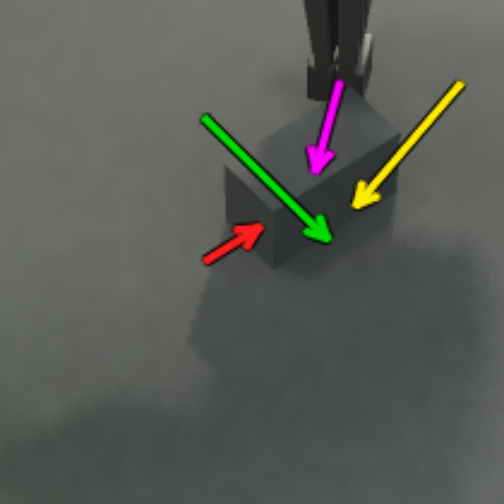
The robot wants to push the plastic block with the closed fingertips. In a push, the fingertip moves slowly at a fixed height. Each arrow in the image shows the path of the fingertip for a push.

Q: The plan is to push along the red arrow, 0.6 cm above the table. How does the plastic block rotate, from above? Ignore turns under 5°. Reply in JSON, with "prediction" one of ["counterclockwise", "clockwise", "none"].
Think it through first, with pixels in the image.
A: The push goes from [206, 260] to [258, 228].
In the image, it goes mostly right.
The center of mass is at [312, 177]. Projected to the push's height, it's at [312, 194].
The push's line passes through the center of mass.
Pushing right, through the center of mass, slides it with almost no turn.
Answer: {"prediction": "none"}
